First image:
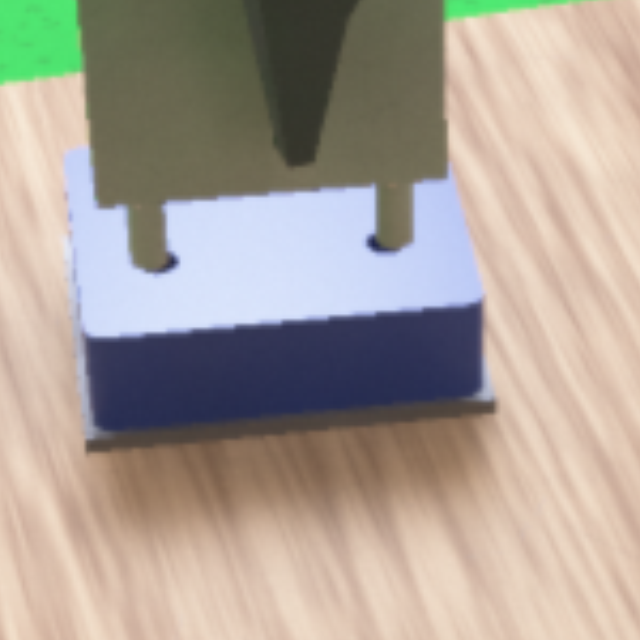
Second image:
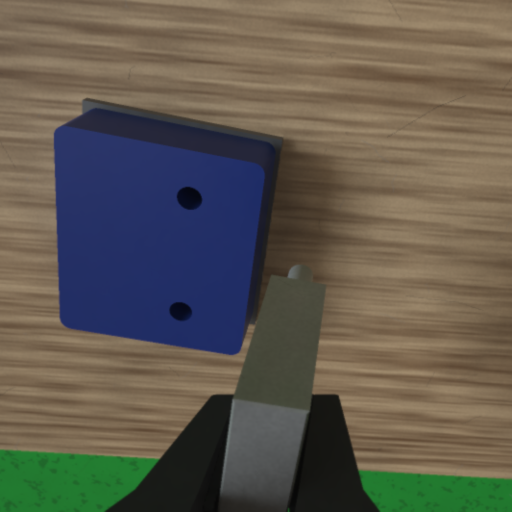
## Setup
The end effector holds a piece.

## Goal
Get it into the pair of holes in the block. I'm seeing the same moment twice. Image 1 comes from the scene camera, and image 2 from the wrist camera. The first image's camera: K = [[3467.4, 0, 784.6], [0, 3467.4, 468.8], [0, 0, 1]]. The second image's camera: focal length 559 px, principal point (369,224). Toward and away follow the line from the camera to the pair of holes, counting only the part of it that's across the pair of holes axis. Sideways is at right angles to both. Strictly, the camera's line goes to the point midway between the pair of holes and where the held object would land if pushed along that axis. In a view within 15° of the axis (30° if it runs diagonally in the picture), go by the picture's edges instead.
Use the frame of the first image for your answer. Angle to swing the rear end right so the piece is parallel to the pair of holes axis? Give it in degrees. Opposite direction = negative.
0
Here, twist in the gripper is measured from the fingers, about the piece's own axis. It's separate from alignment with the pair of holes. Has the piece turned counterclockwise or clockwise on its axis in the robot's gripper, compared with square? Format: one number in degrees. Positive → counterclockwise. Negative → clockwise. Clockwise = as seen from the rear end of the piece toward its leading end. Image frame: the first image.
-12
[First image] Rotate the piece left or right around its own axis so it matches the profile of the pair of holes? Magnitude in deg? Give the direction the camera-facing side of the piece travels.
0°
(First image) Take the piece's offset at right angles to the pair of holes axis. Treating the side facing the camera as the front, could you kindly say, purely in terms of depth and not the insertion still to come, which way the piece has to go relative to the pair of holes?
Toward the back
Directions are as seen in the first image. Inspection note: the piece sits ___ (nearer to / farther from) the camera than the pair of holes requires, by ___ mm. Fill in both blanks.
Nearer to, 35 mm
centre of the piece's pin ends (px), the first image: (273,251)
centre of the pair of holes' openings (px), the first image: (272,252)
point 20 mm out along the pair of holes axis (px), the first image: (267,153)
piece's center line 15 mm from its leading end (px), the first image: (269,172)
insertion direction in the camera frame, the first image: [-0.05, 0.78, 0.63]
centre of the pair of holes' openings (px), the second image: (184,257)
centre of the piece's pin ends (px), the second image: (289,336)
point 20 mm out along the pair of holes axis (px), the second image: (162,294)
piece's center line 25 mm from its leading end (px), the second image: (275,405)
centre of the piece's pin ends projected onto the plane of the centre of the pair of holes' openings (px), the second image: (300,286)
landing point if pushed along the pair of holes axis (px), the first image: (279,376)
